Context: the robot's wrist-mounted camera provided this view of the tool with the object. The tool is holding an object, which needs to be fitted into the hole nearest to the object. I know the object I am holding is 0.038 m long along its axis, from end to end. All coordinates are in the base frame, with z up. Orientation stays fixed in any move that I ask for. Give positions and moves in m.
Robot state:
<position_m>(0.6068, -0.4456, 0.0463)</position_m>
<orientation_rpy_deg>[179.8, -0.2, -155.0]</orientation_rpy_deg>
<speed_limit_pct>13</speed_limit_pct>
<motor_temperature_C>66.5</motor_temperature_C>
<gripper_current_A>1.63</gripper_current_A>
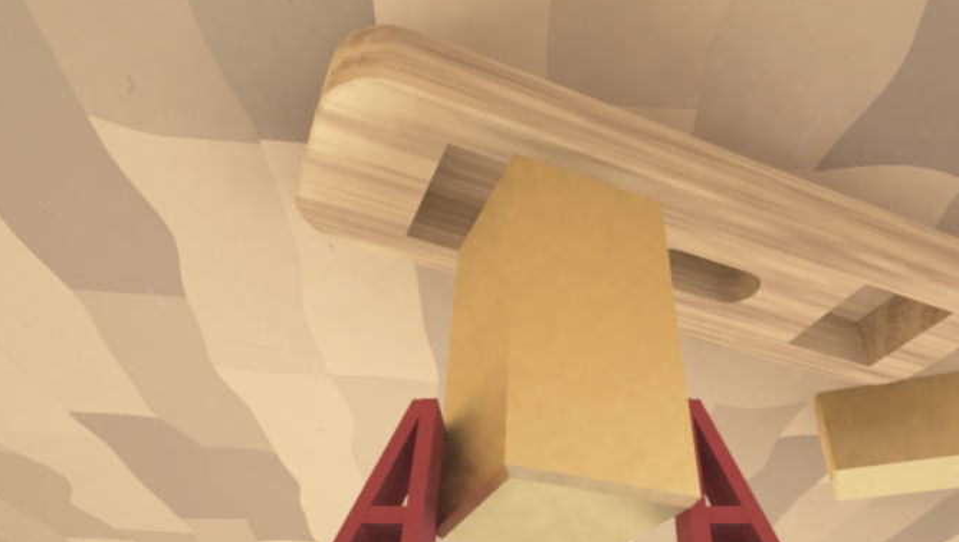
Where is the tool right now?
(0.6068, -0.4456, 0.0463)
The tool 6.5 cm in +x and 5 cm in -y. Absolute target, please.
(0.6718, -0.4956, 0.0463)
